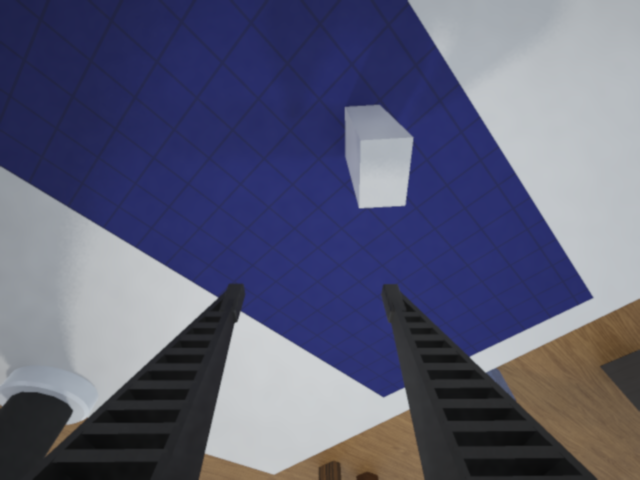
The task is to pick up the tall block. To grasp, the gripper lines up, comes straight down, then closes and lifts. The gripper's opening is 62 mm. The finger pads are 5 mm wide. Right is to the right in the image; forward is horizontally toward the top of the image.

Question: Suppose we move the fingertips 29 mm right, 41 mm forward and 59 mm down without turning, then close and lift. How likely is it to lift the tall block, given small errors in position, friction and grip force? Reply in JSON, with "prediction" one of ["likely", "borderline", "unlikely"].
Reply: {"prediction": "likely"}

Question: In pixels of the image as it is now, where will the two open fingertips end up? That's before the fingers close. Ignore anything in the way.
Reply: [310, 156] and [424, 157]

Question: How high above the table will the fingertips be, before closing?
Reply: 31 mm

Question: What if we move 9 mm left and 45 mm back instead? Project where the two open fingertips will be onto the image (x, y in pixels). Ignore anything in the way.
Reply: [240, 351] and [356, 350]

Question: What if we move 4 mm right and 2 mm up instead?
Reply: [252, 291] and [390, 291]

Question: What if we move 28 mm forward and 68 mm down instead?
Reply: [261, 174] and [365, 176]

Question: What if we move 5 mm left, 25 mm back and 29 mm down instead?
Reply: [252, 286] and [358, 286]

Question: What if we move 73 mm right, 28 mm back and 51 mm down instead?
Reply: [378, 265] and [472, 266]

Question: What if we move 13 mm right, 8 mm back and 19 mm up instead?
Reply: [270, 334] and [419, 334]

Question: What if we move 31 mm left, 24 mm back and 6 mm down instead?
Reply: [192, 316] and [313, 316]

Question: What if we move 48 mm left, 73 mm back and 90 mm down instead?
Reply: [221, 279] and [295, 279]
